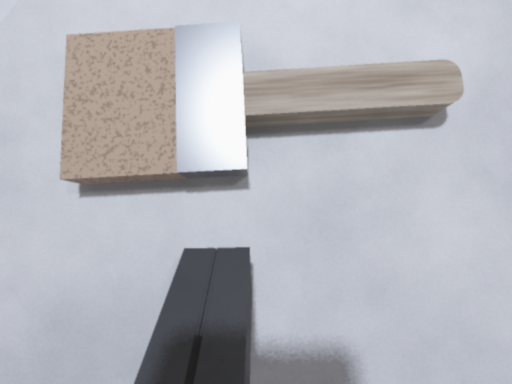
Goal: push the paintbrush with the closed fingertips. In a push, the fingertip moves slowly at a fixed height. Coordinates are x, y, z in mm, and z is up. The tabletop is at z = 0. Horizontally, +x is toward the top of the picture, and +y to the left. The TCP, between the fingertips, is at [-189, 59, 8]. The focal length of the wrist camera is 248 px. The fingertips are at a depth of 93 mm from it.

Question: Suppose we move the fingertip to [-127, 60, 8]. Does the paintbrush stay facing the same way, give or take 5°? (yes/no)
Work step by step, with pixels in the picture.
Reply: The push goes from [220, 270] to [219, 112].
In the picture, it goes mostly up.
The center of mass is at [219, 102].
The push's line passes through the center of mass.
Pushing up, through the center of mass, slides it with almost no turn.
Answer: yes
